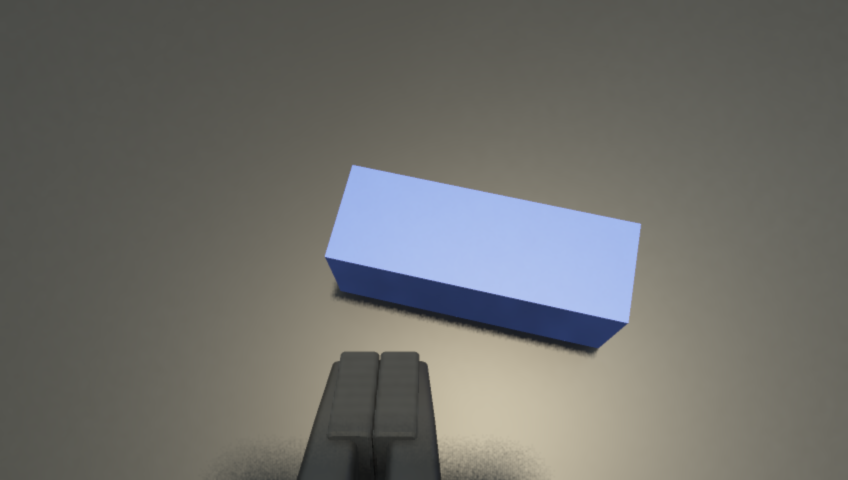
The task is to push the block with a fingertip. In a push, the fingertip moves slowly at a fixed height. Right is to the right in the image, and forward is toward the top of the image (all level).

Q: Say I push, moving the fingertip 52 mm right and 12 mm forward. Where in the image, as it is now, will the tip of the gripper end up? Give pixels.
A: (645, 319)

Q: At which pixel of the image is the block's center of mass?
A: (479, 259)

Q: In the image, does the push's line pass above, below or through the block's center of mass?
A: Below it

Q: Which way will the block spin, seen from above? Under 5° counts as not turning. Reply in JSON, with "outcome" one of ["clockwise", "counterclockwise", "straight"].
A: {"outcome": "counterclockwise"}
